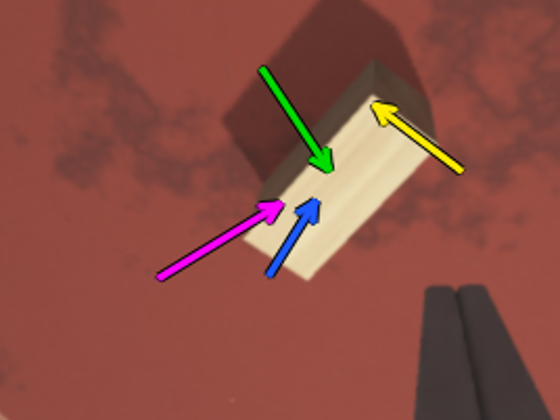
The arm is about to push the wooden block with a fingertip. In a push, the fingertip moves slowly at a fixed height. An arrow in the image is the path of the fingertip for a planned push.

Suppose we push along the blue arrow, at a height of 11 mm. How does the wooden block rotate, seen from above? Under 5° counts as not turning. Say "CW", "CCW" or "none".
none
